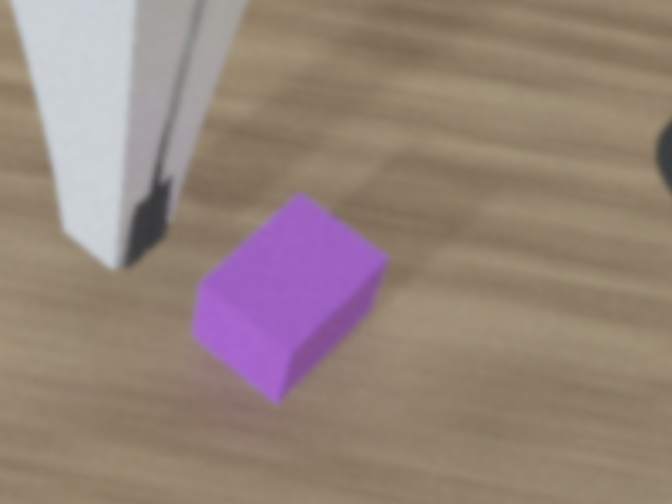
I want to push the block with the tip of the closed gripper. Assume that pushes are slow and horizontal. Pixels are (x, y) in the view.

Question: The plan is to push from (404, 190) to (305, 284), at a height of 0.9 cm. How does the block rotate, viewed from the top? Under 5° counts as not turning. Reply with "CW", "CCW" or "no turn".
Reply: no turn
